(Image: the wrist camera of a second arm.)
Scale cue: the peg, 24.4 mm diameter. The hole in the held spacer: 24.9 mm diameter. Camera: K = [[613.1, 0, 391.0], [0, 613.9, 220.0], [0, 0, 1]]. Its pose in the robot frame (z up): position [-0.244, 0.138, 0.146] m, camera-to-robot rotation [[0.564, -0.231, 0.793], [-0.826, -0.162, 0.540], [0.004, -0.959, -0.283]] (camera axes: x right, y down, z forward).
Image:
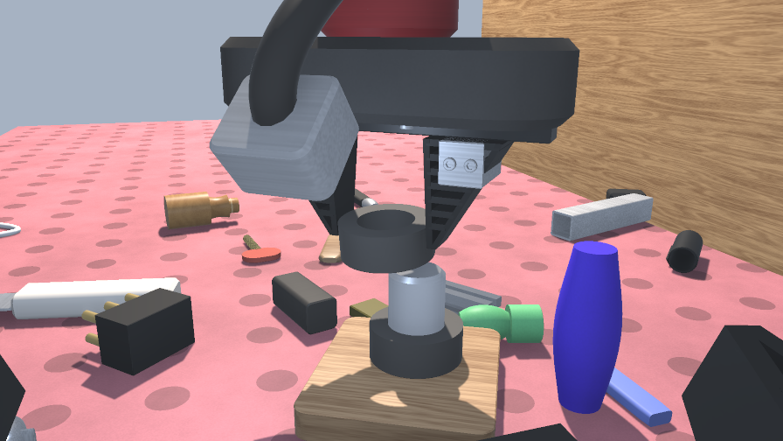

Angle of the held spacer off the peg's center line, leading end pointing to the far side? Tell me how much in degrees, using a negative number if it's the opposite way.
+4
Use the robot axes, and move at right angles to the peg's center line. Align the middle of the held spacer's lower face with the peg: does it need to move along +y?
no
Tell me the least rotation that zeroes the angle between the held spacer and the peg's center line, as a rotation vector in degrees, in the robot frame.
[0, 5, 0]
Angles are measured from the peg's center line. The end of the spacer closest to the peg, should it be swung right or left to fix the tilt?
It should be swung left.
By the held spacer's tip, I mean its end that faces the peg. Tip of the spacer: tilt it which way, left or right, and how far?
3° to the left
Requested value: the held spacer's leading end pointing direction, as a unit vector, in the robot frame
[0.09, -0.01, -1.00]
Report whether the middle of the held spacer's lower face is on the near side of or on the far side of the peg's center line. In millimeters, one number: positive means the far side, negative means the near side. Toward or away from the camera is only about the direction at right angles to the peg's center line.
+6.9
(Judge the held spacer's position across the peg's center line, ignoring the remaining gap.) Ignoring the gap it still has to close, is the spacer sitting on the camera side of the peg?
No
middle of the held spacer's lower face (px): (387, 253)
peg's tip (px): (417, 269)
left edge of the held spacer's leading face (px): (341, 255)
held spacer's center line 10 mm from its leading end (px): (386, 232)
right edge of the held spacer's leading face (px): (435, 251)
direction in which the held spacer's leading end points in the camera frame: [0.05, 0.94, 0.35]
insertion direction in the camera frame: [0.00, 0.96, 0.28]
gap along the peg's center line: 4.4 mm
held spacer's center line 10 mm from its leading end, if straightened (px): (387, 231)
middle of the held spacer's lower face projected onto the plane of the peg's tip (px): (387, 263)
